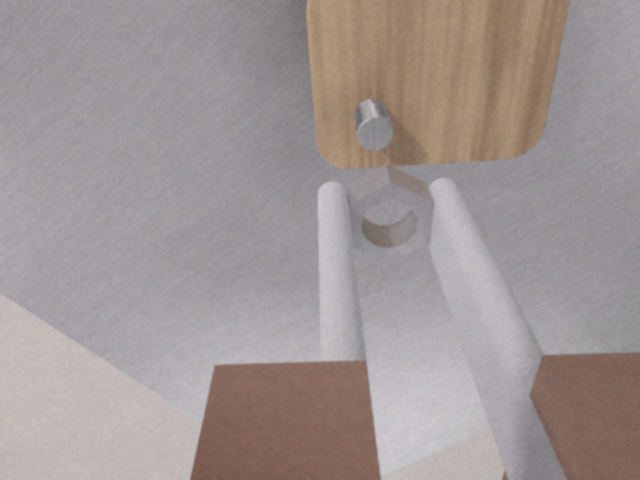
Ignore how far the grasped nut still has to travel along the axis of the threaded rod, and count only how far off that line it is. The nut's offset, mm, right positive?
-1 mm
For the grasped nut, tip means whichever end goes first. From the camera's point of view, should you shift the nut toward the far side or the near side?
The near side
